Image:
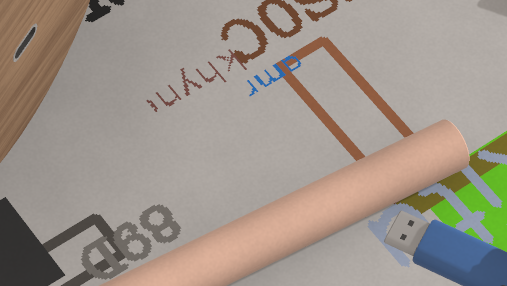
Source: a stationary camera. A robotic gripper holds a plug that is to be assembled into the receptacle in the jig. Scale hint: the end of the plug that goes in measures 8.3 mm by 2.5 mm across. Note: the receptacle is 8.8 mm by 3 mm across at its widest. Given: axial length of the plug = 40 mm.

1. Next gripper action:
Turn the plug 2° clockwise, as seen from its back end. Shift the plug 2.7 mm toward the top of the picture and 5.7 mm toward the viewer. Then push it straight in.

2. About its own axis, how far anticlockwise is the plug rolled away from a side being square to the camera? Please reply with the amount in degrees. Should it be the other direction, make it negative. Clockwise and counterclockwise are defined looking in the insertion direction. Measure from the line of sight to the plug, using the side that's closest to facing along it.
-27

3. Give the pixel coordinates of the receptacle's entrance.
(25, 42)

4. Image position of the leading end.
(392, 226)

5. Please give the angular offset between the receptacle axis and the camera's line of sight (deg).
71

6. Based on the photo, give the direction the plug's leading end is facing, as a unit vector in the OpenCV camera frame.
[-0.88, -0.42, 0.24]

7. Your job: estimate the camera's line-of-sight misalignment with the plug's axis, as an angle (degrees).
83

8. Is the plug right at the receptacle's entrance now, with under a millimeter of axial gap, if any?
no

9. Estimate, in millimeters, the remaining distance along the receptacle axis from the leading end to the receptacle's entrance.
88.4 mm

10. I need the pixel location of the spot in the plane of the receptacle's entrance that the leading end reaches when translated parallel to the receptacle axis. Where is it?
(27, 57)
